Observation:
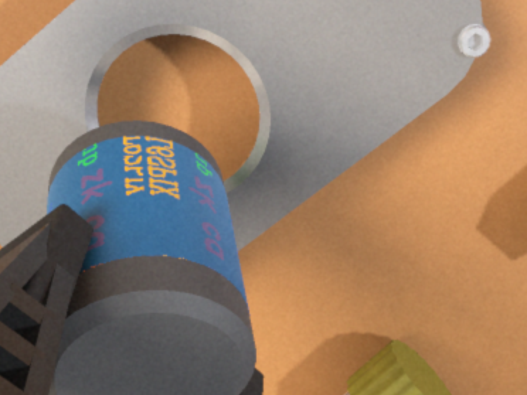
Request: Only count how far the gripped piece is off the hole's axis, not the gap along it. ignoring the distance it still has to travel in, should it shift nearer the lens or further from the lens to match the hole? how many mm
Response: nearer the lens, 7.5 mm

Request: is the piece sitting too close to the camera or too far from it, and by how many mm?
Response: too far from the camera, 7.5 mm

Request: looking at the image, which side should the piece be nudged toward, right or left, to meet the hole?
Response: right

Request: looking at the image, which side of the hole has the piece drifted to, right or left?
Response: left

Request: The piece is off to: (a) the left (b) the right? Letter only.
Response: a

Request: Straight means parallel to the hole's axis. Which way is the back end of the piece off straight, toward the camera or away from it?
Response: Away from the camera, by 13°.

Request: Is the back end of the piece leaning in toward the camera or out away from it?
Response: away

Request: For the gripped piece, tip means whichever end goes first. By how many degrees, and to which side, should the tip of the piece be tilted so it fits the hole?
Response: 11° to the right

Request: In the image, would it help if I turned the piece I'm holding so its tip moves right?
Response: Yes

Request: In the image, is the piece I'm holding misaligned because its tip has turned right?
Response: No
